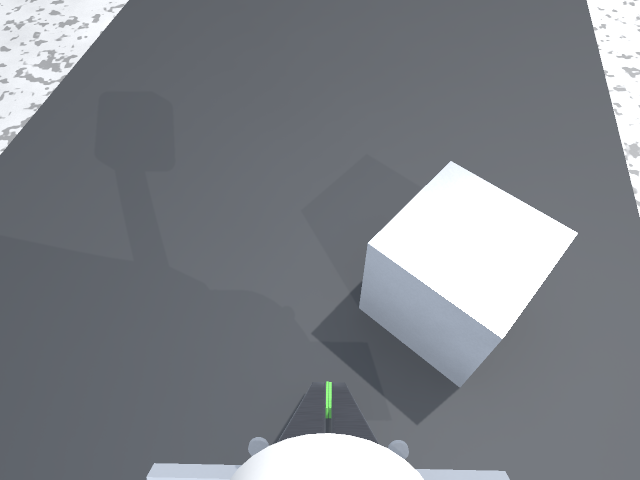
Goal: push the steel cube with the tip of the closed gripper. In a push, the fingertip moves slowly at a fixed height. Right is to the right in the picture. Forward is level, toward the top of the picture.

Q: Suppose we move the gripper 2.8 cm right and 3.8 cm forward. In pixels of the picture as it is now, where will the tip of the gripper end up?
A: [392, 299]

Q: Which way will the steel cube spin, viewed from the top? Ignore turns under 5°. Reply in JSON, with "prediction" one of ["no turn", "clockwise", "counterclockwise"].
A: {"prediction": "clockwise"}

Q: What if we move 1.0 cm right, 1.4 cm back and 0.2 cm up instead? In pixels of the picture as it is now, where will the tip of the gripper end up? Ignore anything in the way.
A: [357, 425]
